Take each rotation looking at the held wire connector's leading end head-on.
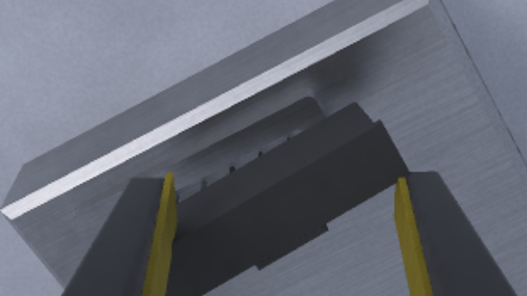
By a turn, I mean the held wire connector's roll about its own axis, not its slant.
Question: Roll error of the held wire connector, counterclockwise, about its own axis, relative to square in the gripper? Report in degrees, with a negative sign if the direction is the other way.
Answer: -29
